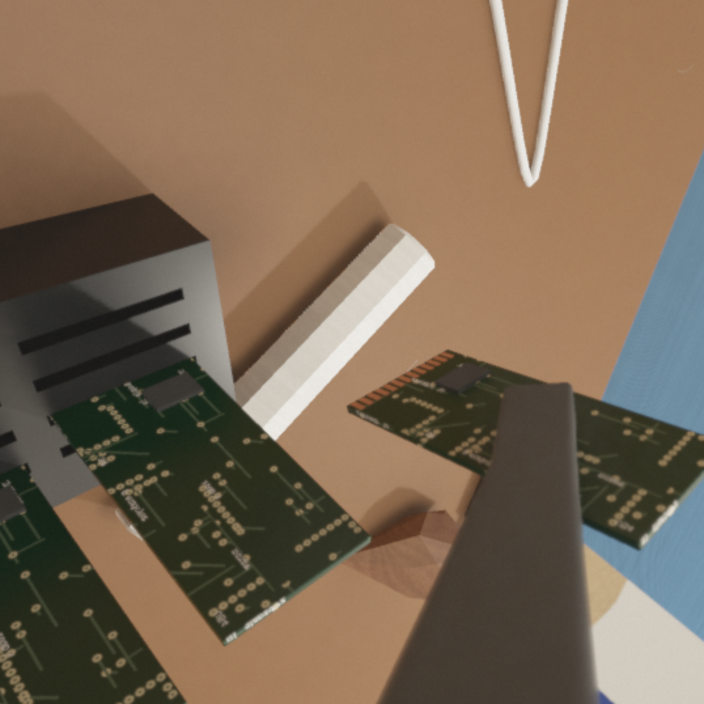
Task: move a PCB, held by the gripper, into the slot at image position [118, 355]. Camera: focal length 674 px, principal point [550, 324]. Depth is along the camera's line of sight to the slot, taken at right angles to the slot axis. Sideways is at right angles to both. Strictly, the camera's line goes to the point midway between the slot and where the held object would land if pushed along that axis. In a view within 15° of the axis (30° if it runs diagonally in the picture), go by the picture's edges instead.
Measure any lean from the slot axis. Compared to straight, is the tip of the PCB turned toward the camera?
No
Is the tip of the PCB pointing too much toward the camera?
No
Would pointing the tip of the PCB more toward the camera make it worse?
No
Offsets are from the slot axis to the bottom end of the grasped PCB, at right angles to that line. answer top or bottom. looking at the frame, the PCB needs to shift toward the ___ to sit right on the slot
bottom
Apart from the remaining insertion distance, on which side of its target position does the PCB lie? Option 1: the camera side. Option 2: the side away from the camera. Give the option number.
2
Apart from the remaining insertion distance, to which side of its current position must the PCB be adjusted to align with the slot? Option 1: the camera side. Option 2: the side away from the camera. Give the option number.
1
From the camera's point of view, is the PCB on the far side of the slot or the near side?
The far side
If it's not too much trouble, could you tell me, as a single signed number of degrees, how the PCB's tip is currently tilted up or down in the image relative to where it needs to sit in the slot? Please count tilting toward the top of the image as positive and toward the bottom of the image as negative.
-10°
